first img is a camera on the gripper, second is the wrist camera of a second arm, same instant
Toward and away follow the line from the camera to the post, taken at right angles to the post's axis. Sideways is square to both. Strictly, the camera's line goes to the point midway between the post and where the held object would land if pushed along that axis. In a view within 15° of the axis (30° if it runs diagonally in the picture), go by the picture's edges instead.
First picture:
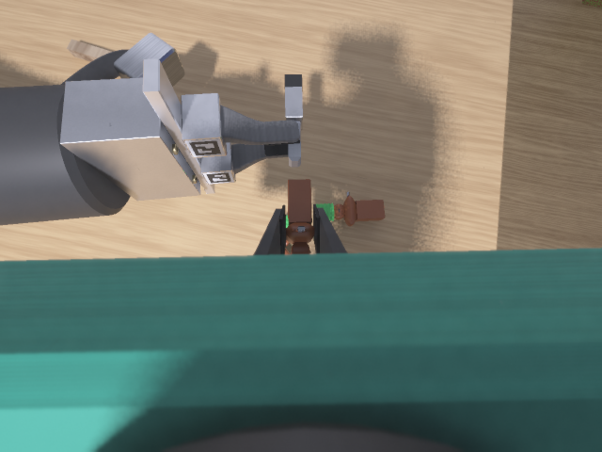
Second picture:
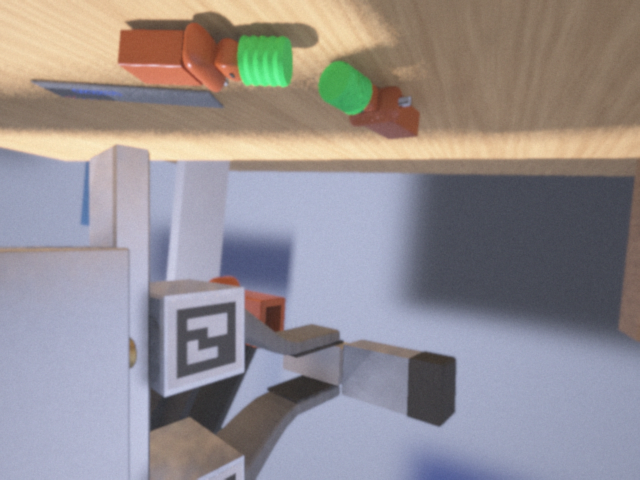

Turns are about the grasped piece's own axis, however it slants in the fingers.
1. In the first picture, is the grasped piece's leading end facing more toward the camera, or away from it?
Away
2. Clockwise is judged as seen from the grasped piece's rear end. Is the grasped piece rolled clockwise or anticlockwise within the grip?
Clockwise
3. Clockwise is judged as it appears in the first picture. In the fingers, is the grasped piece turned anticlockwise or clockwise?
Clockwise
